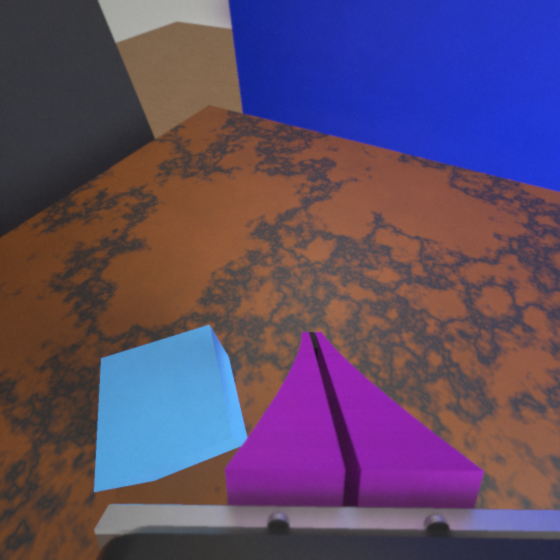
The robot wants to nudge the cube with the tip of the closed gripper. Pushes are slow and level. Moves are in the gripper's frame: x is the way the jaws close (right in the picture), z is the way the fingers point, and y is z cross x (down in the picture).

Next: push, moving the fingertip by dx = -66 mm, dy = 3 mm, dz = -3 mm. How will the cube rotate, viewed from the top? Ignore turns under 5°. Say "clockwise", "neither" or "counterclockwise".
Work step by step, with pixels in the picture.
The push goes from (311, 340) to (199, 347).
In the picture, it goes mostly left.
The center of mass is at (181, 404). Projected to the push's height, it's at (166, 397).
The push's line passes above the center of mass.
Pushing left, above the center of mass, turns it counterclockwise.
Answer: counterclockwise
